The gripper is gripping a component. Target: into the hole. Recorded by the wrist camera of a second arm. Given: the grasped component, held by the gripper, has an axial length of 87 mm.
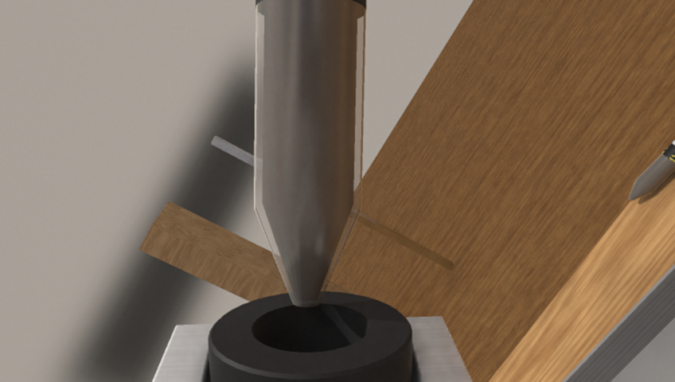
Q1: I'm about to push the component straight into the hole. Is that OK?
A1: Not yet. Tilt the component's rear end 2° to the left and 6° nearer to the camera, pivoting on its tip. Move the component 0.6 mm to the right and 5.4 mm nearer to the camera. Then guide it straight in.
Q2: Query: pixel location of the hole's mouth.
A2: (311, 325)
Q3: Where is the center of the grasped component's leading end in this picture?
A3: (306, 303)
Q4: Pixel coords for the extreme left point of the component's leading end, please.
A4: (293, 303)
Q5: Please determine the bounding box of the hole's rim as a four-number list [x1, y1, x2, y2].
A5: [251, 303, 369, 352]
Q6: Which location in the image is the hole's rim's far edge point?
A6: (310, 303)
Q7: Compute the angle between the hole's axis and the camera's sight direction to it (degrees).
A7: 66
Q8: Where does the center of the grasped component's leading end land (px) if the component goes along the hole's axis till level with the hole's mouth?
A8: (306, 310)
